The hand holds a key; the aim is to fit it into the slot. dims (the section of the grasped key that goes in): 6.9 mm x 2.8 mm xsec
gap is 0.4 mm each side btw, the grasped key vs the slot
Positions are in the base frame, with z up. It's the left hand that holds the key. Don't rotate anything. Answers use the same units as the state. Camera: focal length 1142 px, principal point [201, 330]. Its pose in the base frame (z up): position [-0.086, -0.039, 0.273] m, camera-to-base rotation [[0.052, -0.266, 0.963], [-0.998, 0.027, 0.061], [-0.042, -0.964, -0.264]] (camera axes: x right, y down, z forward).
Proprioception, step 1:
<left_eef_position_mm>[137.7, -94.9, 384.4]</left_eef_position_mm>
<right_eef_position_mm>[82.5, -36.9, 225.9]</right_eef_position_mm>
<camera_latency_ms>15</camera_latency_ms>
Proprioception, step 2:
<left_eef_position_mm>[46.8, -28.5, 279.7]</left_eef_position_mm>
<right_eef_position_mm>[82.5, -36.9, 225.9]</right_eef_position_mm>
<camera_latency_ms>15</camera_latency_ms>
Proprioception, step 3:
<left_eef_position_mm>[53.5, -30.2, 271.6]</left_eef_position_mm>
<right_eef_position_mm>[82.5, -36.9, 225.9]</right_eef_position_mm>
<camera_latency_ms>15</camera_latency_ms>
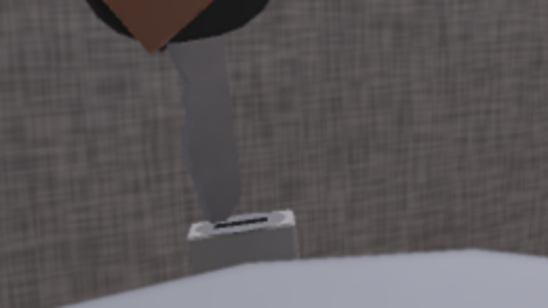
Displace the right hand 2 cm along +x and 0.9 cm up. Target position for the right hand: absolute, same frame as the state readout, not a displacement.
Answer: [102.5, -36.9, 234.9]
